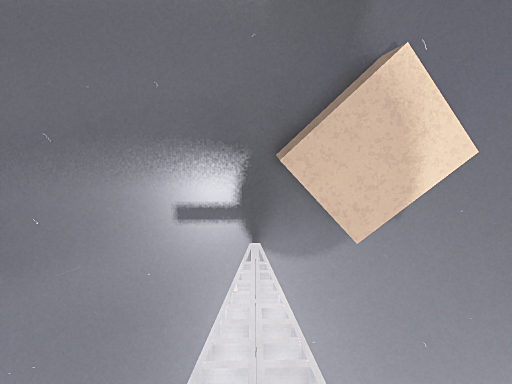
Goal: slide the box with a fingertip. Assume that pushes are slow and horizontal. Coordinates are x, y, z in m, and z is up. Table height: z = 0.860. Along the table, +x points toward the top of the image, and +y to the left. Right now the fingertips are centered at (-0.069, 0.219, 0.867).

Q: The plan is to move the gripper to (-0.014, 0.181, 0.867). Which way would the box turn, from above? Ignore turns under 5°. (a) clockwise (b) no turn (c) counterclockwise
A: a
